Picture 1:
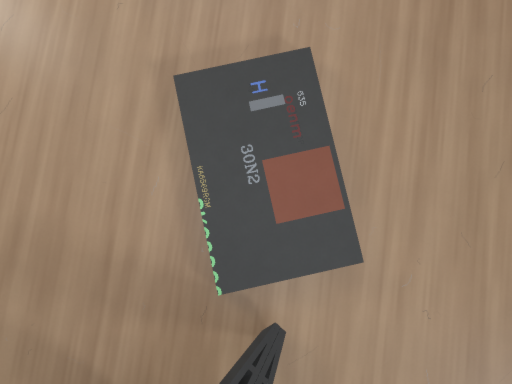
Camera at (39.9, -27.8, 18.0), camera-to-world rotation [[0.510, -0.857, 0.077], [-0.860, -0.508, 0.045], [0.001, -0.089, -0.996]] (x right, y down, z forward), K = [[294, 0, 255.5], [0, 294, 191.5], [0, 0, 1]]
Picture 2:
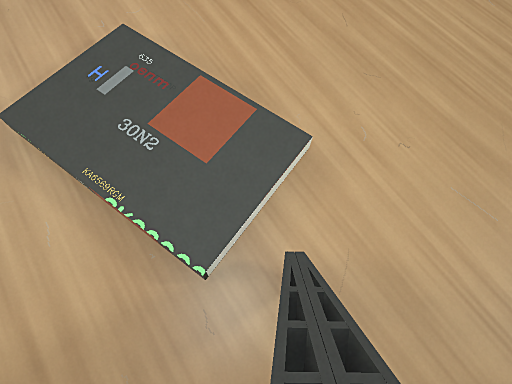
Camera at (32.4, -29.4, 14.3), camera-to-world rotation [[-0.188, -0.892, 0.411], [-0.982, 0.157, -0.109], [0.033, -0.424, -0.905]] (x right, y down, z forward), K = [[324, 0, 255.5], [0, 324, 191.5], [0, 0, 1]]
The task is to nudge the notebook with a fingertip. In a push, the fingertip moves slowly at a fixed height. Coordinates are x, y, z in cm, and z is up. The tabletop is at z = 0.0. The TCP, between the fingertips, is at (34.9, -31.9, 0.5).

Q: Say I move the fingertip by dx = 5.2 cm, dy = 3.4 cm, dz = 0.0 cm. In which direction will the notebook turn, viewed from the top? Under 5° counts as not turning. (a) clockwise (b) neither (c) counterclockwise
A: b

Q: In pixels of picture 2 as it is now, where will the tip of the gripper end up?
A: (199, 172)

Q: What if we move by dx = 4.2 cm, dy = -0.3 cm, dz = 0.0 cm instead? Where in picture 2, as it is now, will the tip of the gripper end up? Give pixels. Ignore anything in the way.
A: (279, 179)

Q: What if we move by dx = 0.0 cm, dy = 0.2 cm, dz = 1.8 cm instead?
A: (294, 258)

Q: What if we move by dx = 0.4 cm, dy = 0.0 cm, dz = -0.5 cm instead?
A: (289, 260)

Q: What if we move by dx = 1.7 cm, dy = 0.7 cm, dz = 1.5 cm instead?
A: (272, 221)
